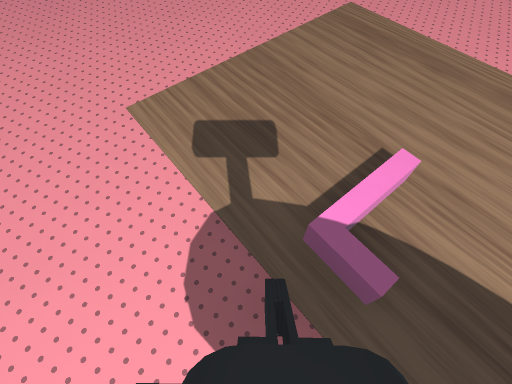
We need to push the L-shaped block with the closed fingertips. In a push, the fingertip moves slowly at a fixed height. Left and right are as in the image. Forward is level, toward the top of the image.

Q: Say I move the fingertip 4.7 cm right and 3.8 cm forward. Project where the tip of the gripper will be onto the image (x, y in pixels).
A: (345, 232)

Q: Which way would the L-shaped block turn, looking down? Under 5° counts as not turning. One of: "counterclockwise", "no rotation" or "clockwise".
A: no rotation
